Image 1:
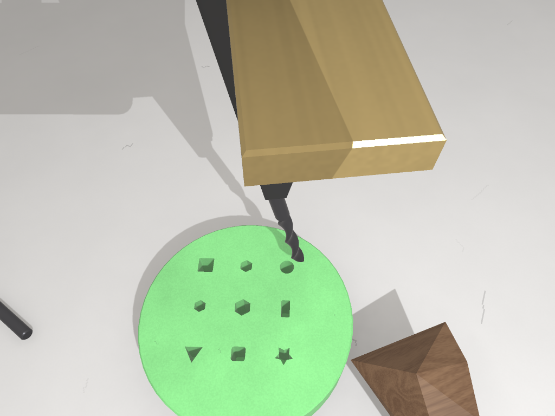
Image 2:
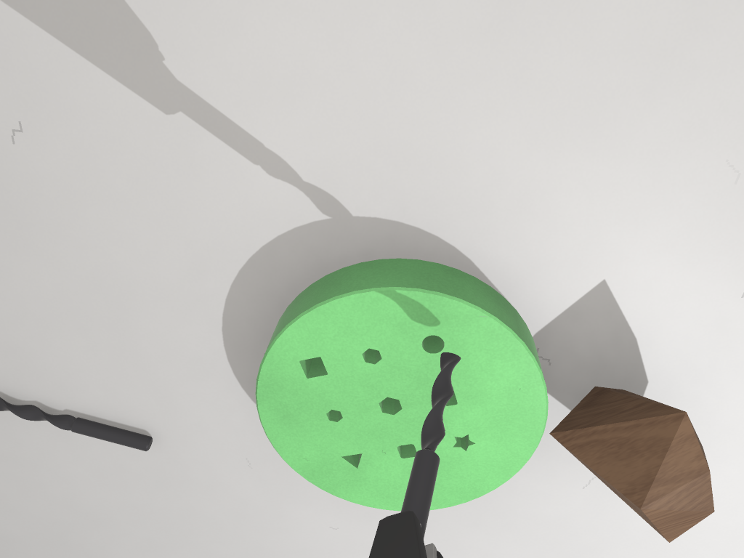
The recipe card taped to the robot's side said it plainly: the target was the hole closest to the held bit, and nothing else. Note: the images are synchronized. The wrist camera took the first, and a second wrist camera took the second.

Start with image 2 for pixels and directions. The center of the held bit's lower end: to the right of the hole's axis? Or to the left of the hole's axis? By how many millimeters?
right, 5 mm

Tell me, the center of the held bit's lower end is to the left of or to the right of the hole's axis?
right

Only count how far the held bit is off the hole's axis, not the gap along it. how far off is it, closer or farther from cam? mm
closer, 2 mm

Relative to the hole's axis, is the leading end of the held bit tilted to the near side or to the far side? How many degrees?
near side, 2°

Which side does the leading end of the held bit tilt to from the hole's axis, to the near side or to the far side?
near side

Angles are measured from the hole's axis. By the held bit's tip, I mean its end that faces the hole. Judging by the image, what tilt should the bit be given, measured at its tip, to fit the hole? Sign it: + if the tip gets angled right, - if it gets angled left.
-10°

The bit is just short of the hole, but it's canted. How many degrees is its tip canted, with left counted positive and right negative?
-10°
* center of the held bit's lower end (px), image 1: [298, 259]
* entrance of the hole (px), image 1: [286, 267]
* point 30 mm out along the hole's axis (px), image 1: [286, 236]
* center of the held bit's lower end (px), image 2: [450, 356]
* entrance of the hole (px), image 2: [433, 344]
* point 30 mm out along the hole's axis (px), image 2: [433, 411]
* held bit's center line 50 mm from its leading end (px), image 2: [418, 496]
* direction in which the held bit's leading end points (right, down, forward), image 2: [0.26, -0.52, 0.81]
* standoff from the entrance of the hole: 8 mm
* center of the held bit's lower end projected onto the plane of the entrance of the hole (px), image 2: [450, 340]
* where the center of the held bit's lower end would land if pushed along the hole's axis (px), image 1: [298, 266]

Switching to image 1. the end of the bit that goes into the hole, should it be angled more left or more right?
left
